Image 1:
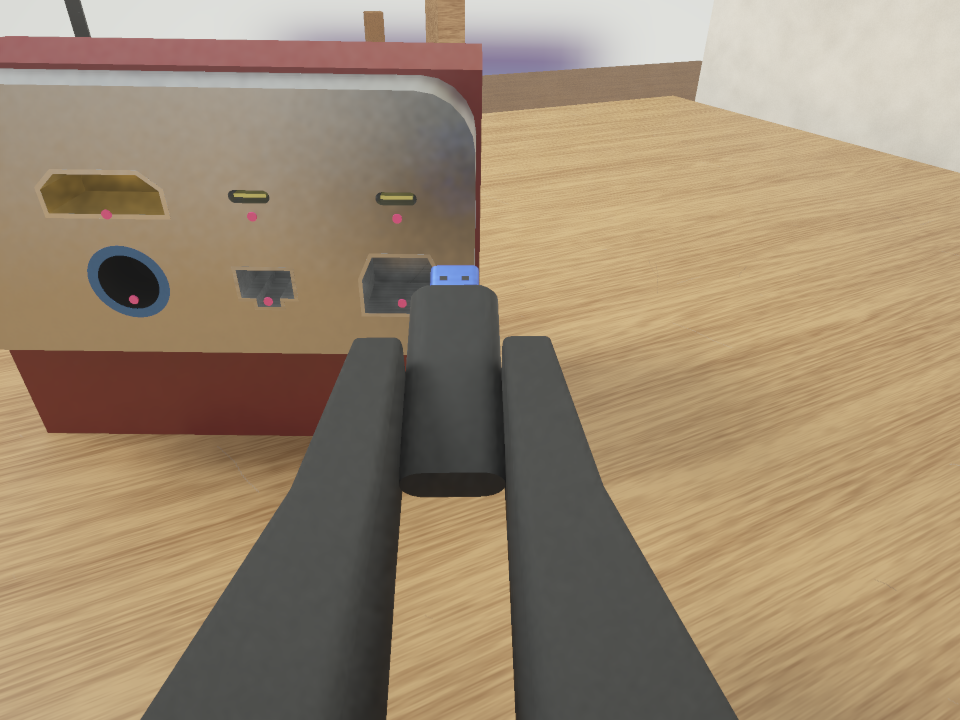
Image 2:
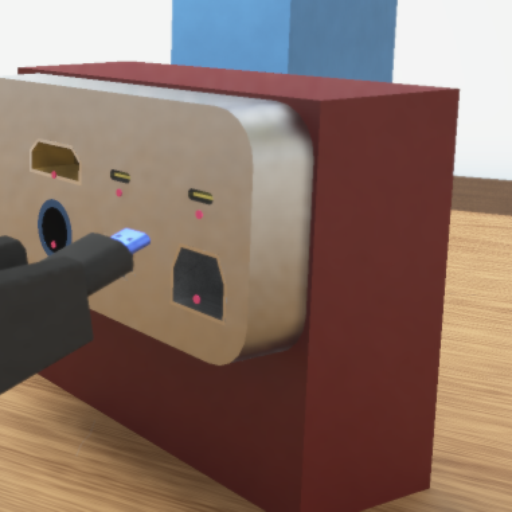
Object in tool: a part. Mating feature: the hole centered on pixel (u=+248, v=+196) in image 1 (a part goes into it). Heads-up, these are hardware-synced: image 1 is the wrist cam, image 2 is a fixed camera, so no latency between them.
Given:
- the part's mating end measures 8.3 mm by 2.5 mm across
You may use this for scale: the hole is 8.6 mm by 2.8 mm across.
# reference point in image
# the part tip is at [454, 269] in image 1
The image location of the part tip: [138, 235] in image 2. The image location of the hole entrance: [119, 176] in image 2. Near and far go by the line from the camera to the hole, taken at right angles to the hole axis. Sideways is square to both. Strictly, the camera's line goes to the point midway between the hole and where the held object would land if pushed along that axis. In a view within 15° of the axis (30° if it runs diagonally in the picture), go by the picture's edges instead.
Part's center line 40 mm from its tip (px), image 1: [452, 478]
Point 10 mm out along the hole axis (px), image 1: [232, 213]
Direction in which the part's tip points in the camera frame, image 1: [-0.02, -0.79, 0.61]
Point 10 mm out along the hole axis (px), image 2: [86, 180]
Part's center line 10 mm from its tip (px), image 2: [100, 257]
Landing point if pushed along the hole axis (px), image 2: [240, 220]
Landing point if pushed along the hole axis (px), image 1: [459, 214]
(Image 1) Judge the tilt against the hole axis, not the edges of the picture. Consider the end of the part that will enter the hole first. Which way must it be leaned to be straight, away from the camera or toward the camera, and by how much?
Away from the camera, 16°
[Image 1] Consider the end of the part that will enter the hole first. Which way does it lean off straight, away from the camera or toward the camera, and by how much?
Toward the camera, 16°
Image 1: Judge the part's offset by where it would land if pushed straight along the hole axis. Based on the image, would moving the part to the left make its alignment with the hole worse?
No
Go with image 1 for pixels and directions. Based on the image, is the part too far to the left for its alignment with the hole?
No
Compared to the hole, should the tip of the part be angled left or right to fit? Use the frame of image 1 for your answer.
Right.
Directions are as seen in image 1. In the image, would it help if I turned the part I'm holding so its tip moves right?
Yes
